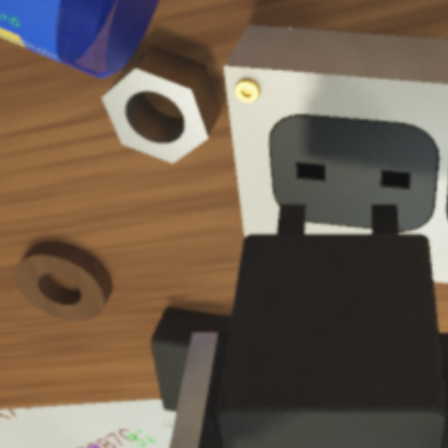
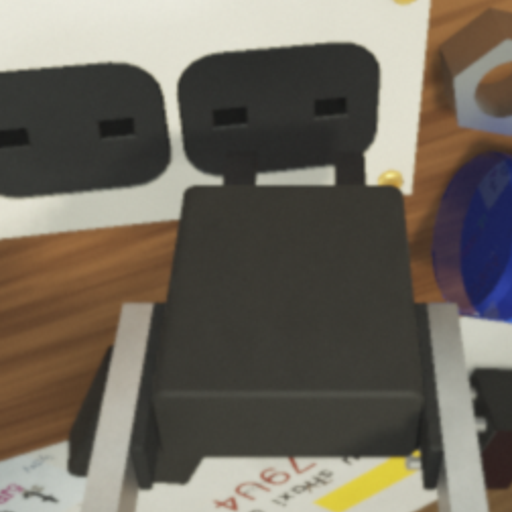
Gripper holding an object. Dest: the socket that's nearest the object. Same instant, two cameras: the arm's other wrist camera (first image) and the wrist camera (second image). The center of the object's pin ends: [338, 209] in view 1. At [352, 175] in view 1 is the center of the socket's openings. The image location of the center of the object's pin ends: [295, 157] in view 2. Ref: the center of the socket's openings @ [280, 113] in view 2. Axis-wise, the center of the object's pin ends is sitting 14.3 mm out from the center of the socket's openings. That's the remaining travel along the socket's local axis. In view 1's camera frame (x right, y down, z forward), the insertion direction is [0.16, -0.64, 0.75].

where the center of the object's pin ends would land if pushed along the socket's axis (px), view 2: [286, 113]

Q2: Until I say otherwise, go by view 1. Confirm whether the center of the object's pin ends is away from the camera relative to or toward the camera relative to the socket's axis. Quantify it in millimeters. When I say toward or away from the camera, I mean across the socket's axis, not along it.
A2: 0 mm

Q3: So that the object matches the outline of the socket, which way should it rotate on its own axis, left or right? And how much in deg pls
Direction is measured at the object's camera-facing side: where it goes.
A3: 0°
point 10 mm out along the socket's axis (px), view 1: [346, 199]
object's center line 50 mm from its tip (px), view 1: [333, 376]

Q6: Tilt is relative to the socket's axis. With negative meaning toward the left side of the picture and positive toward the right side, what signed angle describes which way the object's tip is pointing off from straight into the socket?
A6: -9°

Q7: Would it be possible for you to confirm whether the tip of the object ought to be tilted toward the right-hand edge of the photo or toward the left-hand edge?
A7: It ought to be tilted toward the right-hand edge.
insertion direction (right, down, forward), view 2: [-0.16, -0.67, 0.72]
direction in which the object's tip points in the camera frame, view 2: [0.00, -0.66, 0.75]
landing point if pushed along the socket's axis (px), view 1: [348, 174]
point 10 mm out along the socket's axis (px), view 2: [287, 143]

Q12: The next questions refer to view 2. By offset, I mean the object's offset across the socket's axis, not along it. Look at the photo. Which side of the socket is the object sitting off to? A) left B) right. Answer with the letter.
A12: B

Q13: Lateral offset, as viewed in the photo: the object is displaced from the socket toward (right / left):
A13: Right
